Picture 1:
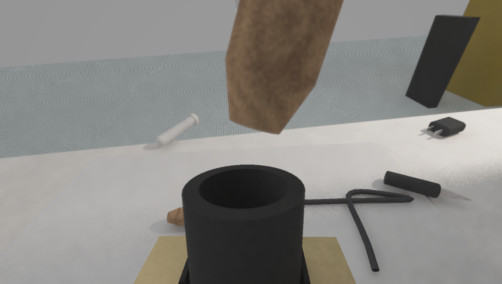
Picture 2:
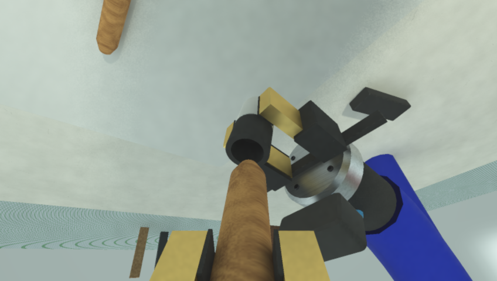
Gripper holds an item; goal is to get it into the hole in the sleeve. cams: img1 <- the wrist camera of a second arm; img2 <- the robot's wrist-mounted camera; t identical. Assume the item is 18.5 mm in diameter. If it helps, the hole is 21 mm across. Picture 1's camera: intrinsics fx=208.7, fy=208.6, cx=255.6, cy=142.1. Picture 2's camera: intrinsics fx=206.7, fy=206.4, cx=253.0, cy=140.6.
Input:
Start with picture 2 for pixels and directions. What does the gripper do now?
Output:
Swing the item's back end 5° left and 16° away from the camera, pivoting on its tip. Shift the item 3.2 mm left and 1.2 mm away from the camera. Then slide it straight in.
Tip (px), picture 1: [254, 126]
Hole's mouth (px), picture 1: [244, 184]
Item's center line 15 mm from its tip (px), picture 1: [275, 53]
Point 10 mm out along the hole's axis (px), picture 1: [243, 143]
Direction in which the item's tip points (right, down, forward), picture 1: [-0.28, 0.94, 0.18]
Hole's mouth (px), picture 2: [247, 152]
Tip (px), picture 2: [248, 168]
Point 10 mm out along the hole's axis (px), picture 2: [244, 163]
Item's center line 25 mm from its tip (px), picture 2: [247, 196]
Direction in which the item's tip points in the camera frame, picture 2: [0.00, -0.39, 0.92]
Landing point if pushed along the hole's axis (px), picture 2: [252, 152]
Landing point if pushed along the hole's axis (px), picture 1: [255, 188]
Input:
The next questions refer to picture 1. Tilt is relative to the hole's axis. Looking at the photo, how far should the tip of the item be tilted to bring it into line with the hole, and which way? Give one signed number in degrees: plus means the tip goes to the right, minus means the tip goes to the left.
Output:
17°
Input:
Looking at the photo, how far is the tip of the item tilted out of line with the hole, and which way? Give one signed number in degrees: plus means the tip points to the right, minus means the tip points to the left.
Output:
-17°
